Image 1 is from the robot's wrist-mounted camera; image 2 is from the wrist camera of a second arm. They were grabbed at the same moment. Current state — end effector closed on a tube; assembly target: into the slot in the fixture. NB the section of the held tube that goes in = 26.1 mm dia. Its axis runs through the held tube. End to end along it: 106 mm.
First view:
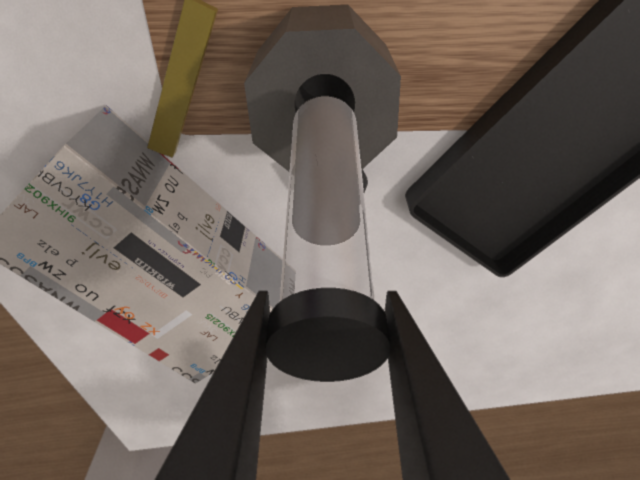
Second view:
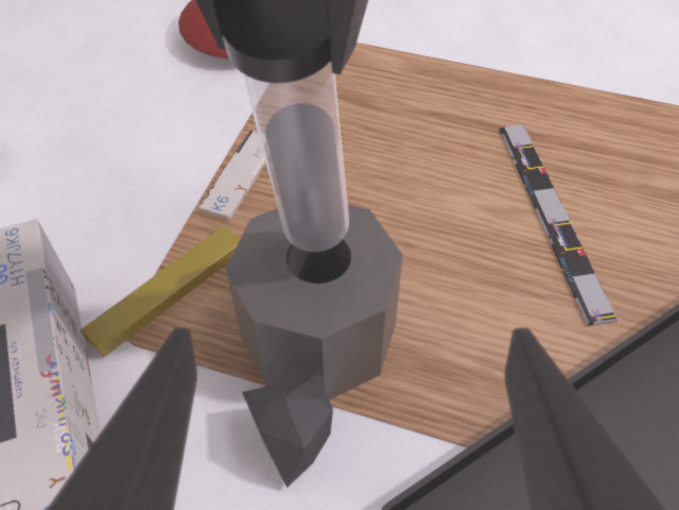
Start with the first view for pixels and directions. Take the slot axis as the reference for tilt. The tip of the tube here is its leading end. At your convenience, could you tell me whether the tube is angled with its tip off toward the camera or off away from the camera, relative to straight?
Toward

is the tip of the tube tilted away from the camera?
no

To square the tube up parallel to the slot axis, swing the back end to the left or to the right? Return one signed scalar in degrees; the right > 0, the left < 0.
0

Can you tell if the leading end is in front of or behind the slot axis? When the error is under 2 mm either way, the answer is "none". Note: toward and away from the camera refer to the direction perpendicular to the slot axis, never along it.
none

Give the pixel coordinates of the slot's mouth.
[324, 104]

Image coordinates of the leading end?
[324, 124]

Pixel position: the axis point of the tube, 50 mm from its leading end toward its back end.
[325, 204]

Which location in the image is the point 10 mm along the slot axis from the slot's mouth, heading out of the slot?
[325, 112]

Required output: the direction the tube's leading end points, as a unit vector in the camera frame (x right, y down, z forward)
[0.00, -0.72, 0.70]

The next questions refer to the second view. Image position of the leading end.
[316, 224]

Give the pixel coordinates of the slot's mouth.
[318, 256]

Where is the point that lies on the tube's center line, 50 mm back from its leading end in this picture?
[302, 146]

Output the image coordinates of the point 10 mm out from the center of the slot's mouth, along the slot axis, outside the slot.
[317, 241]

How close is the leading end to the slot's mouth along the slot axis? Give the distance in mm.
21.7 mm

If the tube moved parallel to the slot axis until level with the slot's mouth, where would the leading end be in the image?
[318, 257]

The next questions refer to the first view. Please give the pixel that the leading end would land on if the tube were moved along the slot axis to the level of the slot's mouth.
[324, 105]
